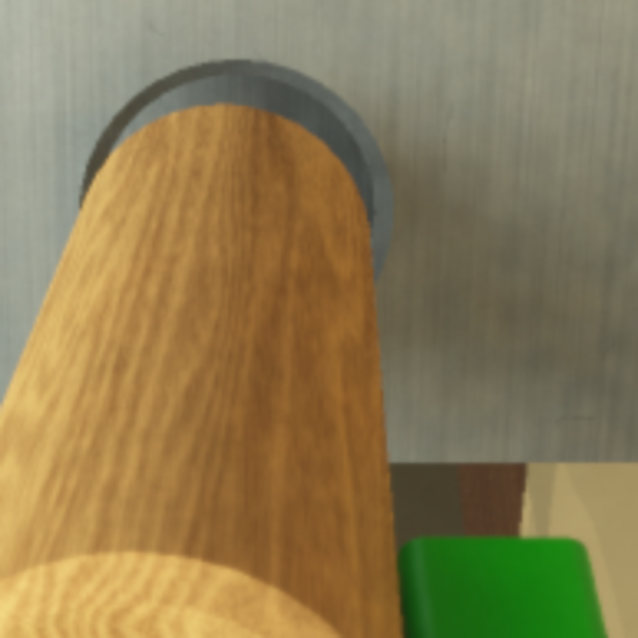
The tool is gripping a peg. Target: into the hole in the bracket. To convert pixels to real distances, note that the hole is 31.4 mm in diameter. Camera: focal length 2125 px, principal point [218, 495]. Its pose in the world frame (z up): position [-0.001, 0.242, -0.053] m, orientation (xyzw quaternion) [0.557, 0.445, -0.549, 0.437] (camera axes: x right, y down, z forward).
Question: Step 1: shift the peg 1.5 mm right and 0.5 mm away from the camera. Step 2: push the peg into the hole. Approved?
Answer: Not yet. Tilt the peg's rear end 3° right, pivoting on its leading end. Then make that move, and slide it straight in.

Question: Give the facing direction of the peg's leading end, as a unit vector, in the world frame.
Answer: [-0.58, -0.81, -0.06]

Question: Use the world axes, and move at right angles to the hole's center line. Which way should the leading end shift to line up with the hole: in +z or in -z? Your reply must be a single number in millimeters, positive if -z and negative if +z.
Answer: 1.5

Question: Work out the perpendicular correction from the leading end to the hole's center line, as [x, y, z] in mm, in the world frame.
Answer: [0.3, -0.2, -1.5]

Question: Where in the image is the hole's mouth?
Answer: [236, 217]

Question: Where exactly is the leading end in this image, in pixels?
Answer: [224, 245]

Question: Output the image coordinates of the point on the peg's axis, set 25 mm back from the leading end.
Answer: [213, 316]

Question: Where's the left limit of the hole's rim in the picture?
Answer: [97, 226]

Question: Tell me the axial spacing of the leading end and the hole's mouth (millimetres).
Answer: 12.9

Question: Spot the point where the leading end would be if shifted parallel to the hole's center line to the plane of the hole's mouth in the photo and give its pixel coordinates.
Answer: [222, 213]

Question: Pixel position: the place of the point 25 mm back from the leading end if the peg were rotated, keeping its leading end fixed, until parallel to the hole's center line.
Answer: [228, 316]
